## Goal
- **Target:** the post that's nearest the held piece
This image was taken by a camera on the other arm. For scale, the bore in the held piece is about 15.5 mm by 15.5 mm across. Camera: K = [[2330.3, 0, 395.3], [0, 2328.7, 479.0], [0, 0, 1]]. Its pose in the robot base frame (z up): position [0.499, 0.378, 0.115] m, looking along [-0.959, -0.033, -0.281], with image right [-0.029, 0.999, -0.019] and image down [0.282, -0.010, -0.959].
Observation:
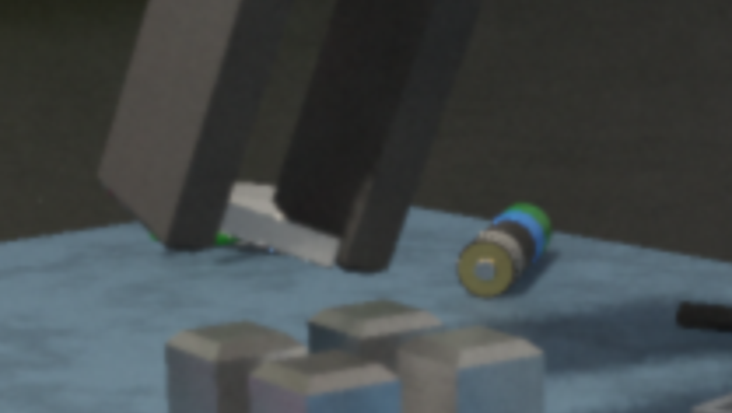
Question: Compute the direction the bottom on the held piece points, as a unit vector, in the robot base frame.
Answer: [0.21, -0.33, -0.92]
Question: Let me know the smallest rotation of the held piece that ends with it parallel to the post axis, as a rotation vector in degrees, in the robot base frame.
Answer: [19, 12, 0]
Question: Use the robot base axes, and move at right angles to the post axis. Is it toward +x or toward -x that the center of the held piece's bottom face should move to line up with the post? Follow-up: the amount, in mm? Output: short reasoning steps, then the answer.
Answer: Move to the right ≈ -0.8 mm, along [-0.10, 0.99, 0.00]
Move away from the viewer ≈ -4.2 mm, along [-0.99, -0.10, 0.00]
x: -0.8 × -0.1 + -4.2 × -0.99 = 4.2 mm
So: 4.2 mm +x
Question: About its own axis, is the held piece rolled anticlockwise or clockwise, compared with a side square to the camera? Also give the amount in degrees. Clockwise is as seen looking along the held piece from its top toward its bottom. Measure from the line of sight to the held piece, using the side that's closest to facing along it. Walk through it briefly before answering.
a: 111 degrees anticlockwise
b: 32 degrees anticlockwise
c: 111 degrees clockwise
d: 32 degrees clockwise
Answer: Across its bottom, its midline runs from (174, 216) to (294, 257)
Square to the camera, that would run from (164, 213) to (306, 261)
So it's rolled about 32° anticlockwise
So: b
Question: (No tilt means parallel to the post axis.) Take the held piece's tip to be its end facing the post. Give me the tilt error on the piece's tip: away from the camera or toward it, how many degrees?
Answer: Toward the camera, 11°
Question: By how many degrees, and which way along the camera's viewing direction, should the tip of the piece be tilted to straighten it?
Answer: 11° away from the camera
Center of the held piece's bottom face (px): (235, 237)
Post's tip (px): (234, 331)
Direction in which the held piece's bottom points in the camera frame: [-0.32, 0.95, 0.07]
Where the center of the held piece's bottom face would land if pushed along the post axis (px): (239, 325)
